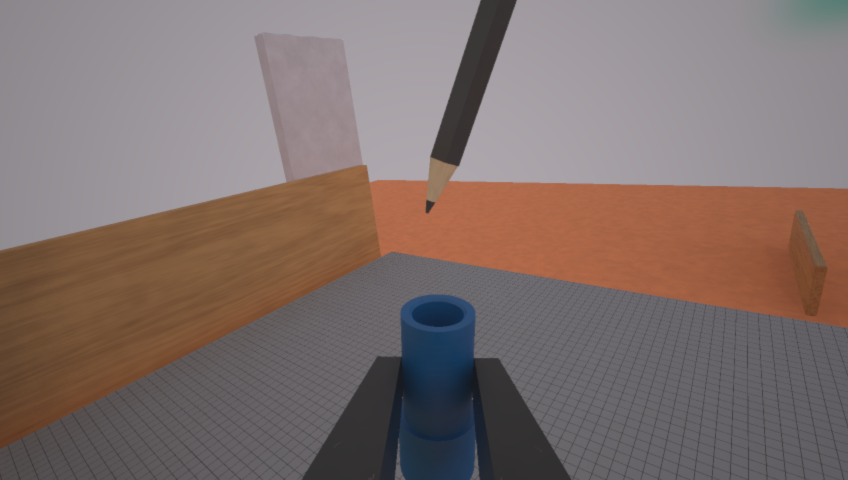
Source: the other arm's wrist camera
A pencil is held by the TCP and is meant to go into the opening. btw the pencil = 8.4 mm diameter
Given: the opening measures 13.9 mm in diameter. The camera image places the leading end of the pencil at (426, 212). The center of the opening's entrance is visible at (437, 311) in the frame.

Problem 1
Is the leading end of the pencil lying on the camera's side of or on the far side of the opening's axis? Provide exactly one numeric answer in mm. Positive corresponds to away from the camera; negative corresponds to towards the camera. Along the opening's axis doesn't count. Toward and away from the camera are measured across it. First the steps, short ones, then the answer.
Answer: Leading end at (426, 212), opening at (437, 311)
Gap along the axis ≈ 25.5 mm
Pushed straight in, it lands at (427, 301)
Its miss has a component of 9.4 px away from the camera
Scale that way ≈ 1.8 px/mm
Offset = 9.4 / 1.8 = 5.2 mm
Final answer: 5.2
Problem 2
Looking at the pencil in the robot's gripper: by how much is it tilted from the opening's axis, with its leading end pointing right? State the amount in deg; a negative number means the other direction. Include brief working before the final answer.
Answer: Leading end at (426, 212)
30 mm back along its center line: (466, 93)
If it were straight, that would be at (426, 87)
The difference has a component of 40.8 px right
At about 4.32 px/mm, that's 40.8 / 4.32 = 9.4 mm
Its rear end leans asin(9.4 / 30) = 18° that way, so its leading end points left
Final answer: -18
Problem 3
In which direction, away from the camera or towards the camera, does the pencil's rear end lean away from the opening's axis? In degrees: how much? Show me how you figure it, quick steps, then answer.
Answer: If it were straight, the pencil would be seen about 75° from end-on
It's seen about 76° from end-on
Its rear end leans 76 - 75 = 1° away from the camera, so its leading end points towards the camera
Final answer: 1° away
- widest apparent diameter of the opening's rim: 52 px
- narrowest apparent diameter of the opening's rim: 26 px
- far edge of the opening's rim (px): (437, 299)
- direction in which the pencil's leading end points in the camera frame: [-0.31, 0.90, 0.30]
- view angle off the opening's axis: 61°
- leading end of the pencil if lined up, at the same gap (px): (438, 218)
